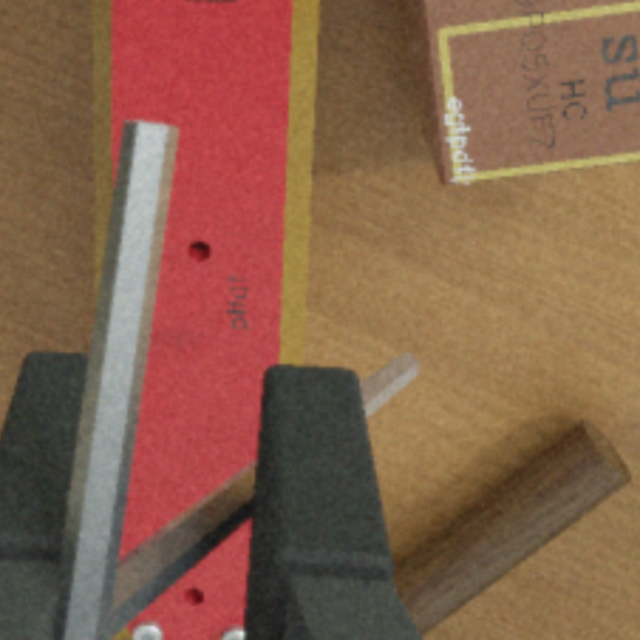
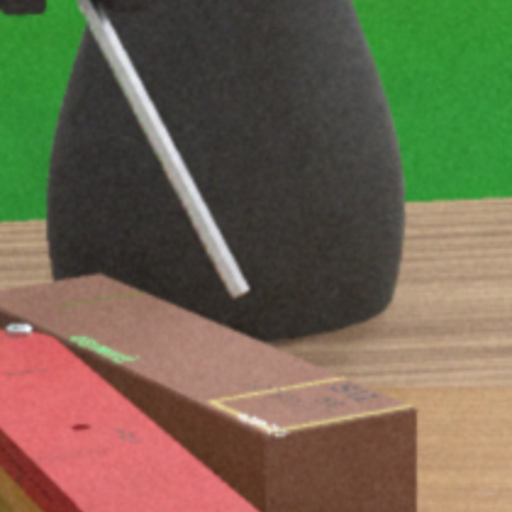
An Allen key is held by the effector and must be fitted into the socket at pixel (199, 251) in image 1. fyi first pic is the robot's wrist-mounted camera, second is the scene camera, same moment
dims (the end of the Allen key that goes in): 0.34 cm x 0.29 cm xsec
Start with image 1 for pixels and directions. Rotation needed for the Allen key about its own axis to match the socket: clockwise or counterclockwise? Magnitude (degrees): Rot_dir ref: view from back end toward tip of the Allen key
Can't tell exactly from this view: probably between 19 degrees clockwise and 13 degrees counterclockwise. A closer look or another angle would help.

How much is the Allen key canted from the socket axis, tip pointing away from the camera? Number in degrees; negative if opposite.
+23

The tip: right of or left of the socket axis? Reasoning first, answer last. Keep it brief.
Tip at [407, 364], socket at [199, 251]
Gap along the axis ≈ 21.3 mm
Pushed straight in, it lands at [390, 281]
Its miss has a component of 189.7 px right
Scale that way ≈ 6.75 px/mm
Offset = 189.7 / 6.75 = 28.1 mm
=> right

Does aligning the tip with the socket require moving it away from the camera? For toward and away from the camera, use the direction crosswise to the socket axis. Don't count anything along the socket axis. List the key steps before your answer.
Image 1: tip at [407, 364], socket at [199, 251]
Image 2: tip at [240, 294], socket at [80, 427]
Let g be the gap along the axis, d the offset away from image 1's camera, and s the offset to the right in image 1
s ≈ 28.1 mm
In image 1 it looks 10.0 mm out along the axis: 0.47 g + 0.87 d - 0.17 s = 10.0
In image 2 it looks 21.6 mm out along the axis: 0.96 g - 0.27 d + 0.1 s = 21.6
Solving: g = 21.1 mm, d = 5.6 mm
=> no

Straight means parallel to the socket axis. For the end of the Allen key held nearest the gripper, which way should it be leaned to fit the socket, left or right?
right

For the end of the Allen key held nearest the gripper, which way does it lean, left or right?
left
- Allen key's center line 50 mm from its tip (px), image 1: [273, 471]
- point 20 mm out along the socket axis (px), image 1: [188, 324]
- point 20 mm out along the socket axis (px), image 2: [76, 315]
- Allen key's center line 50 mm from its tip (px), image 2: [105, 35]
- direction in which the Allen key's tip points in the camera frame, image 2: [0.47, 0.88, 0.06]
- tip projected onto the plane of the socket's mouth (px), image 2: [242, 413]
